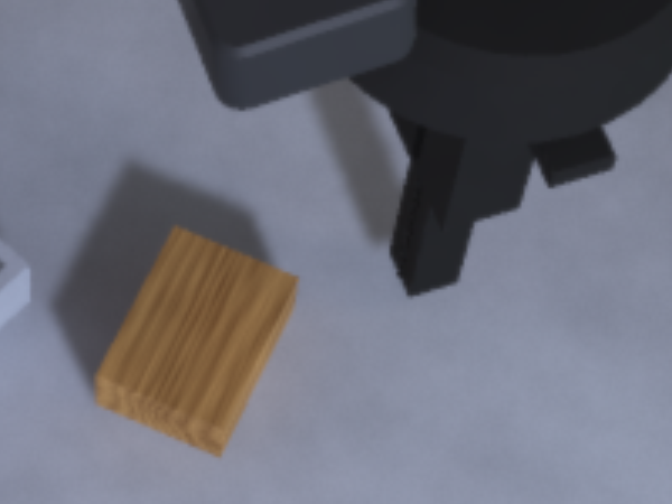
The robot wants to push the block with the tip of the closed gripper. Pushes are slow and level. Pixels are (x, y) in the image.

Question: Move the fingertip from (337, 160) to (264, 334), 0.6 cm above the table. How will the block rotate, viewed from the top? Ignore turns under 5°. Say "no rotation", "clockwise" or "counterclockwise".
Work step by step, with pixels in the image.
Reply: In the image, it goes mostly down.
The center of mass is at (197, 341). Projected to the push's height, it's at (196, 345).
The push's line passes right of the center of mass.
Pushing down, right of the center of mass, turns it clockwise.
Answer: clockwise
